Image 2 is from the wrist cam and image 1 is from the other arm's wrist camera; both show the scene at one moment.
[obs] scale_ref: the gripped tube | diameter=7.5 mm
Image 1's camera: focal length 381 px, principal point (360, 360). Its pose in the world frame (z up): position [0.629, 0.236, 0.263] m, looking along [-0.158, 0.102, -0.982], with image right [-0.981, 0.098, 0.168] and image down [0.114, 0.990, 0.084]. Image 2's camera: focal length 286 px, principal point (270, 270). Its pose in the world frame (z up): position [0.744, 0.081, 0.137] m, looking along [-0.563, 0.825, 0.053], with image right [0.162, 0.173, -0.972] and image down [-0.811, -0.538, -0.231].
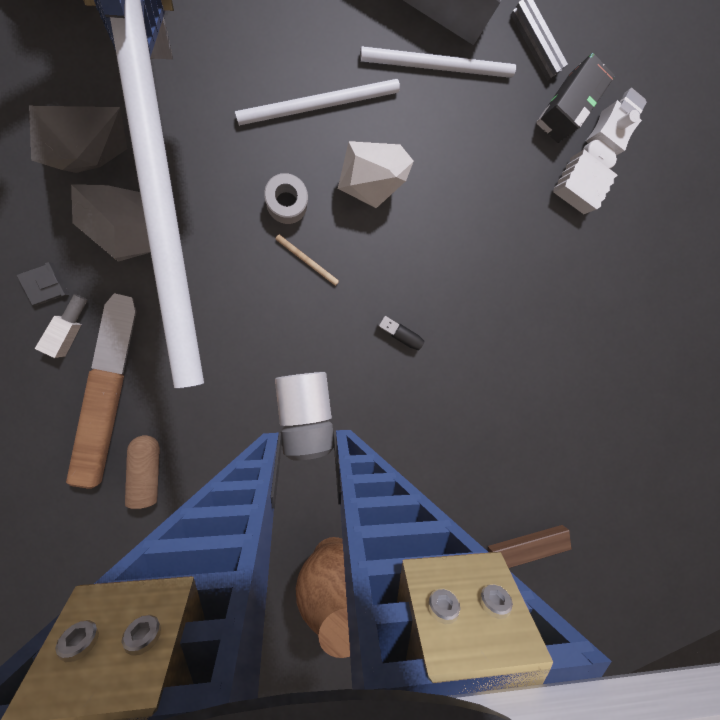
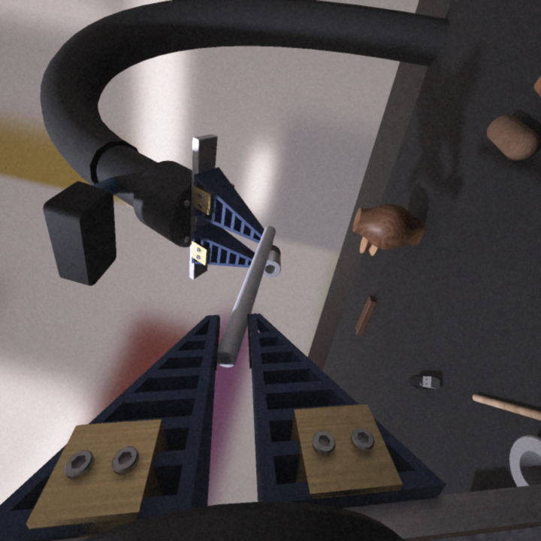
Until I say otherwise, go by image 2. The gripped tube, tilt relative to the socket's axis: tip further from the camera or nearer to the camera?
Further
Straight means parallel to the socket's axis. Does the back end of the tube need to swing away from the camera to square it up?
Yes
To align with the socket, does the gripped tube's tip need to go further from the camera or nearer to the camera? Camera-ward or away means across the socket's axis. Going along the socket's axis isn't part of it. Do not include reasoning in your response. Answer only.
Further
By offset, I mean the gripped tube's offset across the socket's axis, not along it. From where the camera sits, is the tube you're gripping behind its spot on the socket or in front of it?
In front
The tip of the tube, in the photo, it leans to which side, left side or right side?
right
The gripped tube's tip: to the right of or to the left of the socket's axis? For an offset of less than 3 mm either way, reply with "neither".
neither
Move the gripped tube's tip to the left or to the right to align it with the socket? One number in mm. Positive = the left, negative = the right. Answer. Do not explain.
-1.2
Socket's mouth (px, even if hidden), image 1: (300, 375)
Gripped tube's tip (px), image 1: (189, 385)
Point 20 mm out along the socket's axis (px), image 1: (292, 309)
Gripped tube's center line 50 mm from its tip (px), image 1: (157, 198)
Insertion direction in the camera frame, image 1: [0.12, 0.99, -0.05]
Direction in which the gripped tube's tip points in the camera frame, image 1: [0.13, 0.99, 0.08]
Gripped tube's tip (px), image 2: (270, 231)
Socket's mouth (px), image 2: (270, 269)
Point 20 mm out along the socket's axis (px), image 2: (269, 286)
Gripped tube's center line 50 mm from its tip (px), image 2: (256, 271)
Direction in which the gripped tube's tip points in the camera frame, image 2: [0.14, -0.52, 0.84]
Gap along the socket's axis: 0.6 mm
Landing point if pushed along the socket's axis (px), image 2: (270, 230)
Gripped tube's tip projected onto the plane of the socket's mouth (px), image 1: (189, 387)
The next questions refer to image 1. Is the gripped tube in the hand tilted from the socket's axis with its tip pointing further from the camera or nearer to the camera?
Further
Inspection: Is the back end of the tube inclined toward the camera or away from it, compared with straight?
The back end is inclined 7° toward the camera.
